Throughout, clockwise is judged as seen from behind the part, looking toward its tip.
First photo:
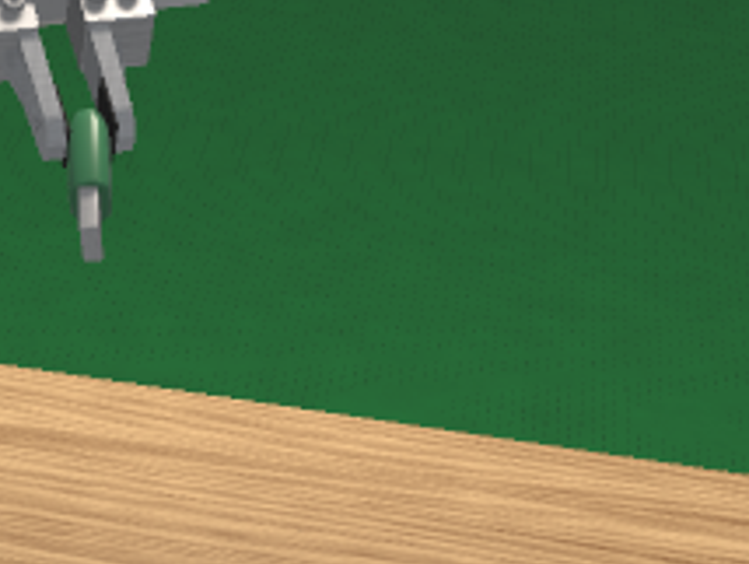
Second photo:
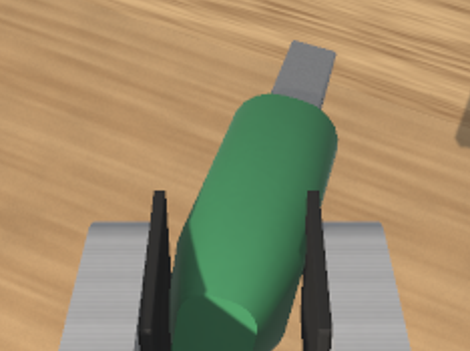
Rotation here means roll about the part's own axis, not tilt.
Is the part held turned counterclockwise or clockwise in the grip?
Clockwise
